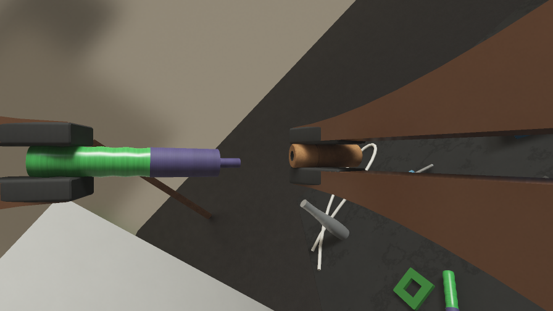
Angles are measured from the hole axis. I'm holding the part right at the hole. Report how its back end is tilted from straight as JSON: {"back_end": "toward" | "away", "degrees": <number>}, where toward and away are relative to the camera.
{"back_end": "toward", "degrees": 8}
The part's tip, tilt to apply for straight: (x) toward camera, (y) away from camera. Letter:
x
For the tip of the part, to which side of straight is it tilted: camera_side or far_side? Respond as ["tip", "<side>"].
["tip", "far_side"]
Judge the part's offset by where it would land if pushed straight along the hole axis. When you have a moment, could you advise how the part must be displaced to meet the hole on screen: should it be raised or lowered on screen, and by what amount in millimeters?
Raised, 3 mm
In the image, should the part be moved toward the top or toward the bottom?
Top
